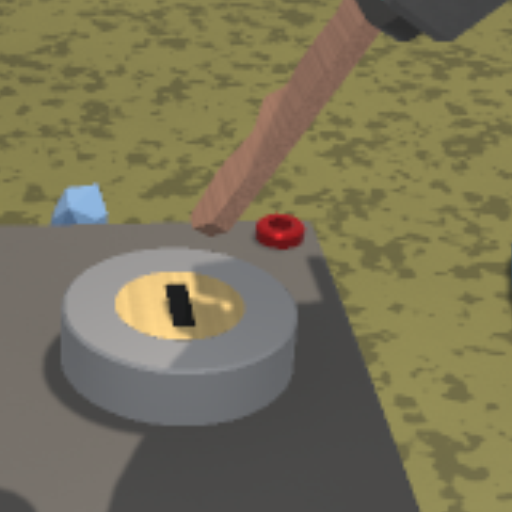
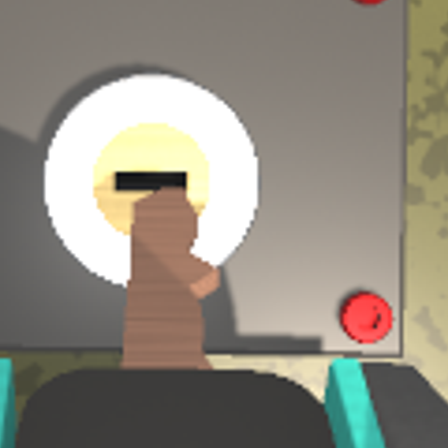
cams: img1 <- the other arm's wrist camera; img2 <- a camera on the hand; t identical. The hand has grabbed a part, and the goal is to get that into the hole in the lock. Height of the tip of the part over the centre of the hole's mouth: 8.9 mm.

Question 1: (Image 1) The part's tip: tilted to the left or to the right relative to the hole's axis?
Left

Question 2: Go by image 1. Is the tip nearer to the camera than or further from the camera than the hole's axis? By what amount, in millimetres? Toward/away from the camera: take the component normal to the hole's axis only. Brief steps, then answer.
Tip at (199, 226), hole at (179, 304)
Gap along the axis ≈ 8.9 mm
Pushed straight in, it lands at (196, 294)
Its miss has a component of 11.6 px further from the camera
Scale that way ≈ 4.49 px/mm
Offset = 11.6 / 4.49 = 2.6 mm
=> Further, 2.6 mm
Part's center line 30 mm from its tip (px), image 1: (355, 18)
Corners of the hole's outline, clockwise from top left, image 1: (164, 284), (186, 283), (196, 326), (172, 326)
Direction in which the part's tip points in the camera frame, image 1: [-0.52, 0.73, 0.45]
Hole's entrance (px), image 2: (151, 182)
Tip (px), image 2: (173, 197)
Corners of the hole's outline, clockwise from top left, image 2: (114, 171), (189, 172), (188, 193), (114, 192)
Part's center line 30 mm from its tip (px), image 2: (173, 369)
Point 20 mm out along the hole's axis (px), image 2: (156, 173)
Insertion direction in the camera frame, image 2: [0.02, 0.00, 1.00]
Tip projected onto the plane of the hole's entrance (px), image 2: (169, 199)

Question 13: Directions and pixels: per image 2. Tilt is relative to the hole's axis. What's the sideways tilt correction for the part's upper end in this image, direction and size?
Right, 2°

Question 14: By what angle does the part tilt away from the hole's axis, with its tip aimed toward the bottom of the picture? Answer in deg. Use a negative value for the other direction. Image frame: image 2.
-32

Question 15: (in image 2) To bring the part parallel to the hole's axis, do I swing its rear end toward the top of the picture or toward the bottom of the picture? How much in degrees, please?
Up, 32 deg
